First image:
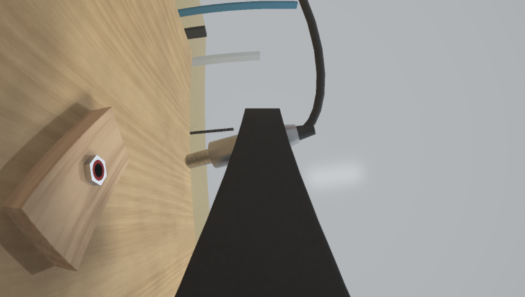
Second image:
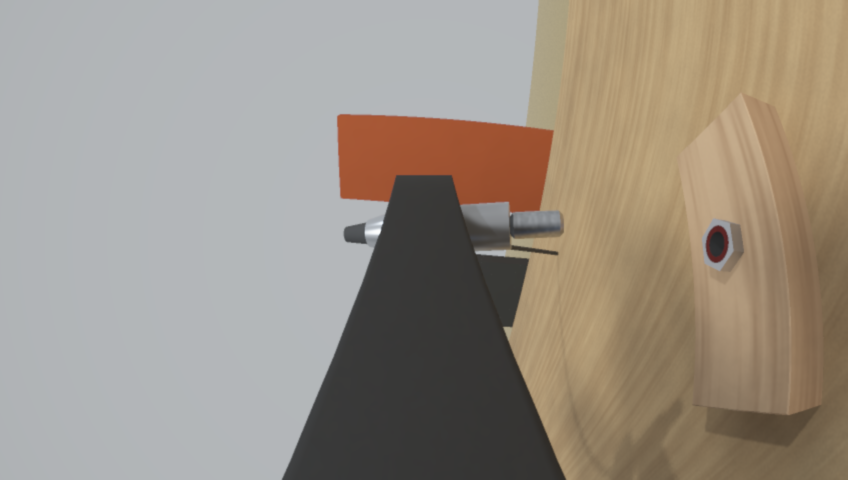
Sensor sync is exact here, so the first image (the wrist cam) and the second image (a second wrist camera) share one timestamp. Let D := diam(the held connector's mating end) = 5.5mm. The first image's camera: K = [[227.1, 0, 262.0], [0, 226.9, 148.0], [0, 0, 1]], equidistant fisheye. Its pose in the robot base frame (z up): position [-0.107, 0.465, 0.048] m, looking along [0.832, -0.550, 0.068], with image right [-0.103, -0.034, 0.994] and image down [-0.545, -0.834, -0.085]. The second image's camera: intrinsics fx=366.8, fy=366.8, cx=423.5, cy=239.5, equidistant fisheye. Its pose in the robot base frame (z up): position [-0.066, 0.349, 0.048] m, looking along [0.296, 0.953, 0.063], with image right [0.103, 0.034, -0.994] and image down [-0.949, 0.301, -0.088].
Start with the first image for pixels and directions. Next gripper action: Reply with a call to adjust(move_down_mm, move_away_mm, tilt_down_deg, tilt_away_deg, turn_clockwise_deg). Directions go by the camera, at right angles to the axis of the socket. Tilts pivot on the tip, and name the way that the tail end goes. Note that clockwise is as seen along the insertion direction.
adjust(0.6, -0.5, 9, 11, 0)
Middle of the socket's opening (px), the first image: [98, 170]
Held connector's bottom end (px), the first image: [187, 162]
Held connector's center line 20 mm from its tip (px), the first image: [237, 148]
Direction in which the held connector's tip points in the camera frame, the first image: [-0.96, 0.25, 0.12]
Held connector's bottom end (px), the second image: [563, 223]
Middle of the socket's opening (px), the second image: [716, 244]
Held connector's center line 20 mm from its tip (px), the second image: [466, 228]
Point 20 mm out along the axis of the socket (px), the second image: [652, 236]
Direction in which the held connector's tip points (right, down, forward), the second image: [0.96, -0.04, -0.27]
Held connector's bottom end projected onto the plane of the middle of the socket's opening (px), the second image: [715, 241]
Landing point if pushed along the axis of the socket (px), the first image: [99, 168]
